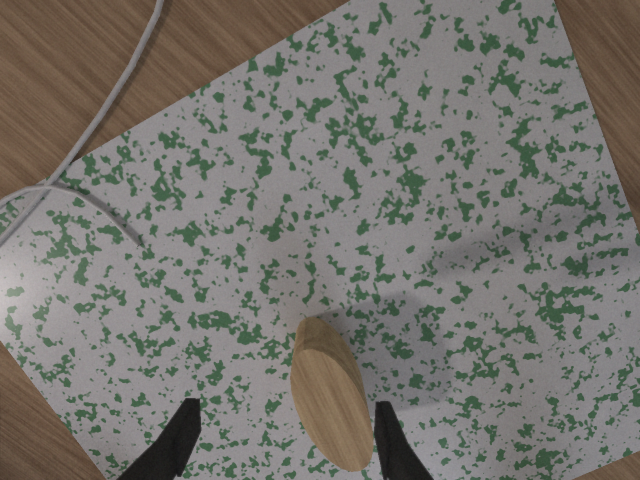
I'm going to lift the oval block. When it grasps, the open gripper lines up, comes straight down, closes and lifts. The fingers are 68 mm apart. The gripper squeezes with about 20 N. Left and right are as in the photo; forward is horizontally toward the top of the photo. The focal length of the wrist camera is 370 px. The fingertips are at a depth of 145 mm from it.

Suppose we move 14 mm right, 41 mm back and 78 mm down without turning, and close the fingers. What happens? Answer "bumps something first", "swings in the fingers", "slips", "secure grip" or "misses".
secure grip

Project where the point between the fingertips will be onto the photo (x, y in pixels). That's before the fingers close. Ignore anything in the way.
(321, 391)

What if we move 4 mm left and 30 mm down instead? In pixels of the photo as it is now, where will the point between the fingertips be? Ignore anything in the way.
(284, 373)

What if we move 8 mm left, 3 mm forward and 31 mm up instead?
(252, 475)
